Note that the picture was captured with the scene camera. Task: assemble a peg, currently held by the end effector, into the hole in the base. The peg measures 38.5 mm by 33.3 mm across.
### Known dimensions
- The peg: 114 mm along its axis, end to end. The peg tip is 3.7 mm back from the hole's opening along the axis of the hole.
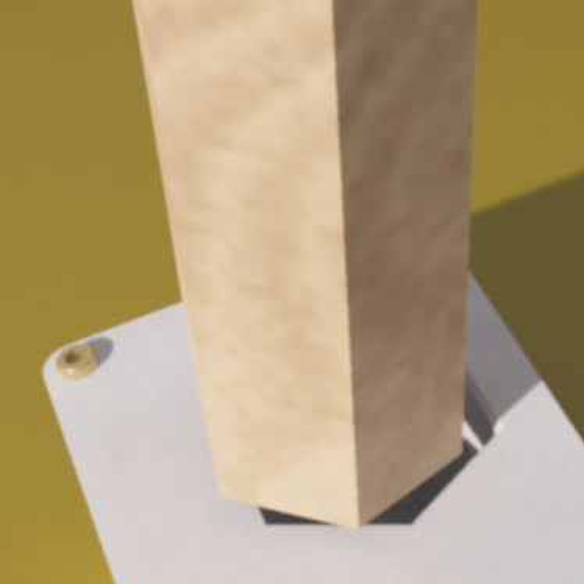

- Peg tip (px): (328, 422)
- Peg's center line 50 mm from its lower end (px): (308, 131)
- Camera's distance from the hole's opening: 22.6 cm
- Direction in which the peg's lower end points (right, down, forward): [-0.05, 0.59, 0.80]
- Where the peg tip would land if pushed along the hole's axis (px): (334, 440)
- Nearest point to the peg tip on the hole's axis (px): (356, 410)

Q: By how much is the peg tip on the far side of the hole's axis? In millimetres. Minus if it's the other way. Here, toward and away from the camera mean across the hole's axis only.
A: -0.7

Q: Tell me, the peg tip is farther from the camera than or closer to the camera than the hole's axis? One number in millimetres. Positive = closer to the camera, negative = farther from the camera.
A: 0.7

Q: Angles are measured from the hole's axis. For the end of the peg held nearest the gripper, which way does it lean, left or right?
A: right

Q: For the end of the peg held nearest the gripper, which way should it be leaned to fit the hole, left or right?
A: left

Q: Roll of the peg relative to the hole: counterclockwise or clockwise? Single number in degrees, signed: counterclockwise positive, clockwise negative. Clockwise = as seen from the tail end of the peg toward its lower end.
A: -8

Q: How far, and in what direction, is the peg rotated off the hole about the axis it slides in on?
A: 8 degrees clockwise

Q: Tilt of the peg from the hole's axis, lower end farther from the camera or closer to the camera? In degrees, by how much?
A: Farther, 6 degrees

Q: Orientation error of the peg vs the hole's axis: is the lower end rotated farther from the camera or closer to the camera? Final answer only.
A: Farther
